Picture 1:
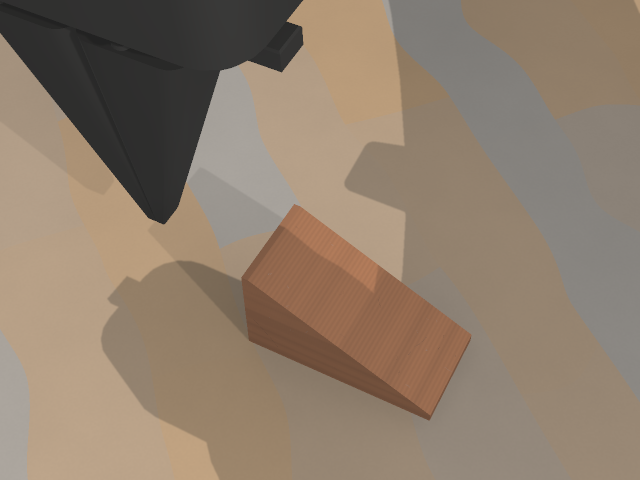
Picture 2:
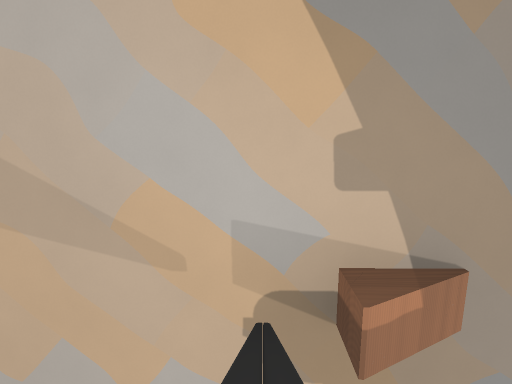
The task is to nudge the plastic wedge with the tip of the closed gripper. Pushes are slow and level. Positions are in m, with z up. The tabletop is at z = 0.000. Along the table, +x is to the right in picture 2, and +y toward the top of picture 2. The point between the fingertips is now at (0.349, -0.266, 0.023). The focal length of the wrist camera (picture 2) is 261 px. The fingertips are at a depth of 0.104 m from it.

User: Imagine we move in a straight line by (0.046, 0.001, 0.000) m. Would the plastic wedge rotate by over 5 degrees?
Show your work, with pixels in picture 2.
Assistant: The push goes from (262, 329) to (379, 329).
In picture 2, it goes mostly right.
The center of mass is at (392, 311). Projected to the push's height, it's at (407, 330).
The push's line passes through the center of mass.
Pushing right, through the center of mass, slides it with almost no turn.
Answer: No

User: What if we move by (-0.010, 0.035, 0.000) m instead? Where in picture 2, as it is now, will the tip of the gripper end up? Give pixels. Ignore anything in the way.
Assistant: (236, 245)

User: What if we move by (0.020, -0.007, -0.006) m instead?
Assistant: (310, 335)

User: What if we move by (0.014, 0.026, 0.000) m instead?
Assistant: (299, 269)

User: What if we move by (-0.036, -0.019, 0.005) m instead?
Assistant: (172, 379)
